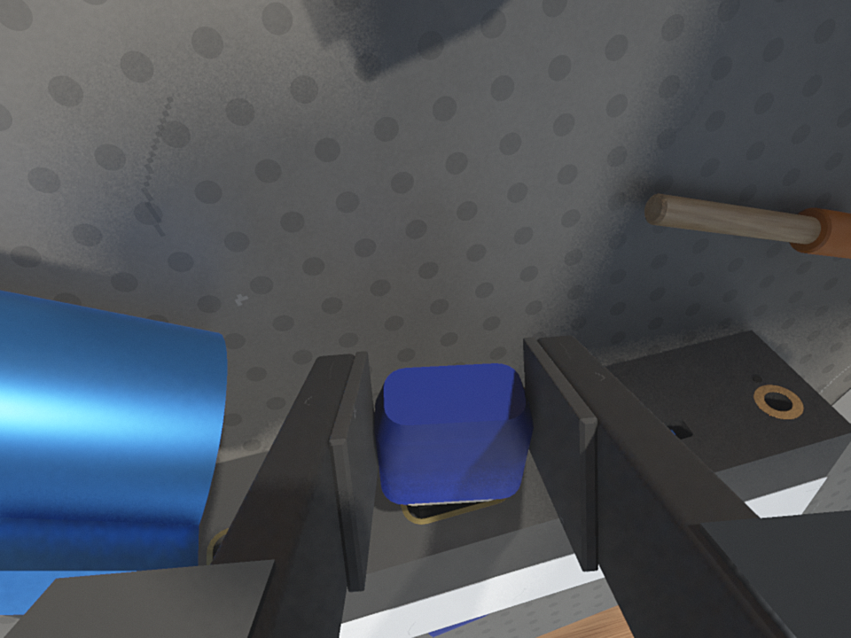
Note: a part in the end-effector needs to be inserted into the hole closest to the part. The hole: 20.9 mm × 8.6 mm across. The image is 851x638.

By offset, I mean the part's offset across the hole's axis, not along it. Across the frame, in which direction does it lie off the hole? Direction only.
left
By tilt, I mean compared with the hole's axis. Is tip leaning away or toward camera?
away
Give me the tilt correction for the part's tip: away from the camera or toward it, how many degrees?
Toward the camera, 5°
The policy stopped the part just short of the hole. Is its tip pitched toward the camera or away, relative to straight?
Its tip is pitched away from the camera.
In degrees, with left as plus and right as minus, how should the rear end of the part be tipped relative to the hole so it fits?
+3°
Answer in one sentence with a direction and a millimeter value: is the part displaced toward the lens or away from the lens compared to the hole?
It is displaced 0.9 mm toward the lens.
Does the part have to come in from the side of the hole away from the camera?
No
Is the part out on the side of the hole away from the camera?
No
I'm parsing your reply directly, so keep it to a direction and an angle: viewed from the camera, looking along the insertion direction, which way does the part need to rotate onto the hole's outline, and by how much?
counterclockwise 12°
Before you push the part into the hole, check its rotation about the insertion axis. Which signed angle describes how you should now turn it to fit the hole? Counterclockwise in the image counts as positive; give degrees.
+12°
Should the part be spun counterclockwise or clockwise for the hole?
Counterclockwise
